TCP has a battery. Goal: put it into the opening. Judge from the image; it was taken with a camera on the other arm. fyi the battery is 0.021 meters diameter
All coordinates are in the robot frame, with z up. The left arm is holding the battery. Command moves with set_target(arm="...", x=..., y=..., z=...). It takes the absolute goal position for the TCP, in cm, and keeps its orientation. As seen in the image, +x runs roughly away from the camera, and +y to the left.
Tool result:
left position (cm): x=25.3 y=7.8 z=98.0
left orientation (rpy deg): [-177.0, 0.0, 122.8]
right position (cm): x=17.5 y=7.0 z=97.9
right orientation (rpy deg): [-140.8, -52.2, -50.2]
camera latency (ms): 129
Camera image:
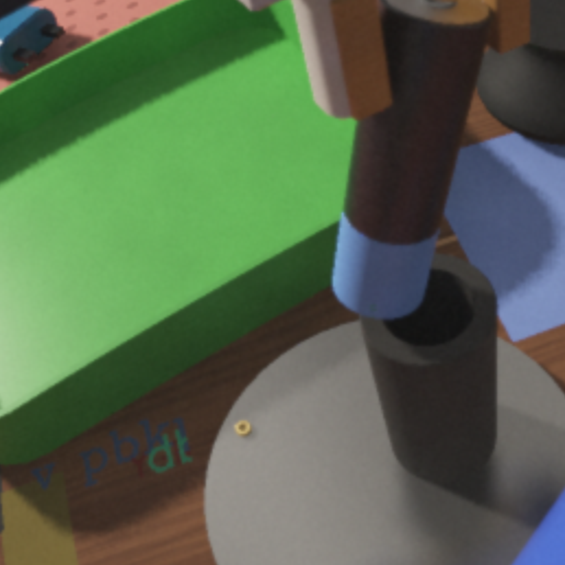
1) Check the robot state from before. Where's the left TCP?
x=25.3 y=7.8 z=98.0
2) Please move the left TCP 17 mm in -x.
set_target(arm="left", x=23.6, y=7.8, z=98.0)
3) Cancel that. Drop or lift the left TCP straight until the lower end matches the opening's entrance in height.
set_target(arm="left", x=25.3, y=7.8, z=97.5)
